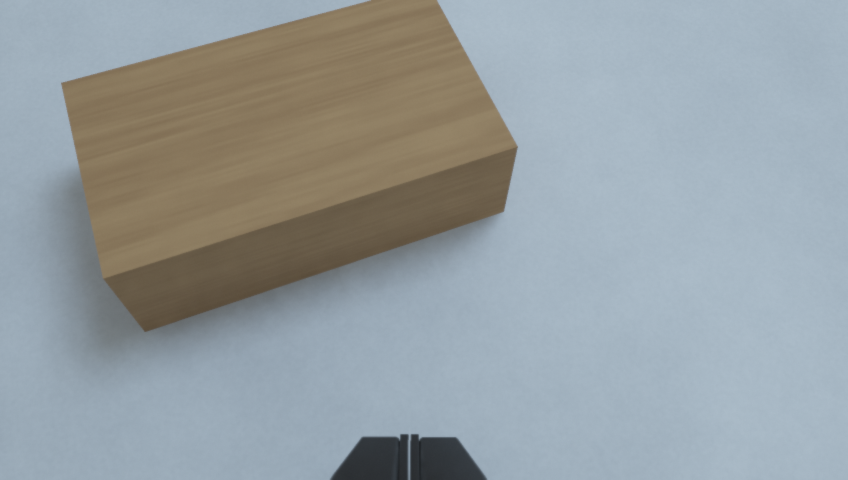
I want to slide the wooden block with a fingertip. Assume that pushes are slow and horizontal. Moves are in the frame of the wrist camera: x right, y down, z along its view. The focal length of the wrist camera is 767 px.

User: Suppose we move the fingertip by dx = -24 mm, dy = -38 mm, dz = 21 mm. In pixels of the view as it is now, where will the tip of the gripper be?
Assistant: (265, 188)

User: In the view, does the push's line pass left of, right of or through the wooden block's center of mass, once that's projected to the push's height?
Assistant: Left of it

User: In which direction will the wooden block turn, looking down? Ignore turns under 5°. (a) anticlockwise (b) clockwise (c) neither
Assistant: b
